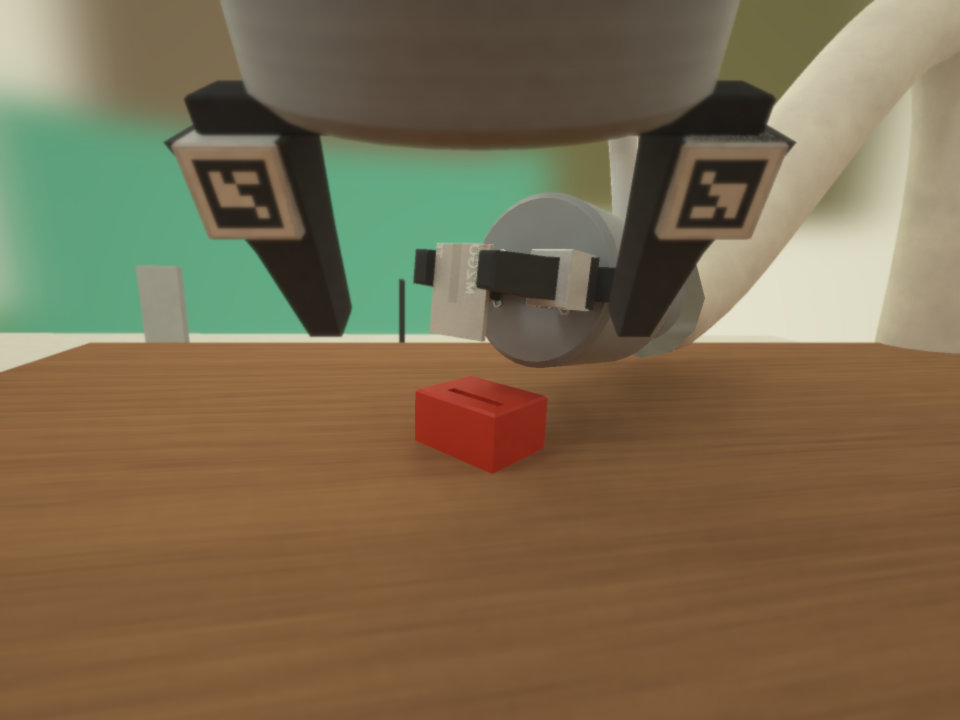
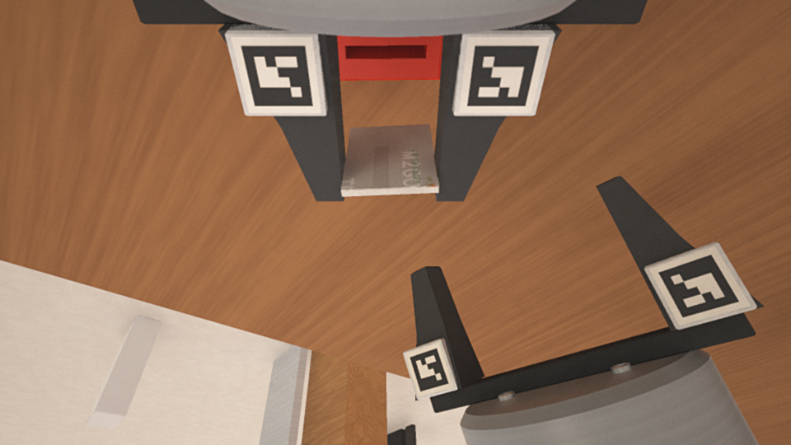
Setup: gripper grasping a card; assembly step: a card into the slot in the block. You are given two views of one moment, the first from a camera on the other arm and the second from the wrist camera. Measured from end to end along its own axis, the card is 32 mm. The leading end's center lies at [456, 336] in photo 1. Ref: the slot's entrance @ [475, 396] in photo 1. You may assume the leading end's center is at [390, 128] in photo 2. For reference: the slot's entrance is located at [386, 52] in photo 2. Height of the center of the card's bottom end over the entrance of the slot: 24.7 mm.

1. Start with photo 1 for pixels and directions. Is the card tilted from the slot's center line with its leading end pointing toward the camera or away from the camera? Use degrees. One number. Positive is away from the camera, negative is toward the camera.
-6

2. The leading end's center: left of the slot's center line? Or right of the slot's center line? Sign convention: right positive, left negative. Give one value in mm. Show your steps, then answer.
Leading end at [456, 336], slot at [475, 396]
Gap along the axis ≈ 24.7 mm
Pushed straight in, it lands at [454, 403]
Its miss has a component of 20.7 px left
Scale that way ≈ 2.68 px/mm
Offset = 20.7 / 2.68 = 7.7 mm
Final answer: -7.7

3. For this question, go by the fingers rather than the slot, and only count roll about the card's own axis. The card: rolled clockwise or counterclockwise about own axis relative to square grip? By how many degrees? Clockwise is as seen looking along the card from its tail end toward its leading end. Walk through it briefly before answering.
Across its leading end, its midline runs from [431, 332] to [483, 341]
Square in the fingers, that would run from [432, 332] to [481, 341]
So it's rolled about 3° counterclockwise
Final answer: counterclockwise, 3°

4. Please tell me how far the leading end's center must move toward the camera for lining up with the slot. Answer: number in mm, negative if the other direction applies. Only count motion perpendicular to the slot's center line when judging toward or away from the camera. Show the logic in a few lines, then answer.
Photo 1: leading end at [456, 336], slot at [475, 396]
Photo 2: leading end at [390, 128], slot at [386, 52]
Let g be the gap along the axis, d the offset away from photo 1's camera, and s the offset to the right in photo 1
s ≈ -7.7 mm
In photo 1 it looks 20.6 mm out along the axis: 0.95 g + 0.3 d + 0.01 s = 20.6
In photo 2 it looks 21.5 mm out along the axis: 0.42 g - 0.69 d - 0.59 s = 21.5
Solving: g = 24.8 mm, d = -9.5 mm
Final answer: -9.5

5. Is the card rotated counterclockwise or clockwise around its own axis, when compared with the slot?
counterclockwise

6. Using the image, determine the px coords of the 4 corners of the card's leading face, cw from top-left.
[429, 332], [433, 332], [485, 341], [481, 341]

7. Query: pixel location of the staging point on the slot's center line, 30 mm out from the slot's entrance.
[478, 318]

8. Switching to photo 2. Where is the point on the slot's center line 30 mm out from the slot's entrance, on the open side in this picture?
[387, 102]

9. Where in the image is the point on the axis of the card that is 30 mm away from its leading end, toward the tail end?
[390, 186]

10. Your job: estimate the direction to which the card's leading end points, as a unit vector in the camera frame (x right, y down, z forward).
[0.00, -0.65, 0.76]

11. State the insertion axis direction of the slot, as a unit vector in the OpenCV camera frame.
[-0.02, -0.73, 0.68]

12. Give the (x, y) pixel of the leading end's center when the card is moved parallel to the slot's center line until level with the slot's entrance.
[388, 87]

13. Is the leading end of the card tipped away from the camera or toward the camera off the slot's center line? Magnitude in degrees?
away, 6°

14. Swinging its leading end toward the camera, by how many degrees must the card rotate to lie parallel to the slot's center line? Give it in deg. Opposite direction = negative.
6

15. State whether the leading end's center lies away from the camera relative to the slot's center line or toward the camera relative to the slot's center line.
away
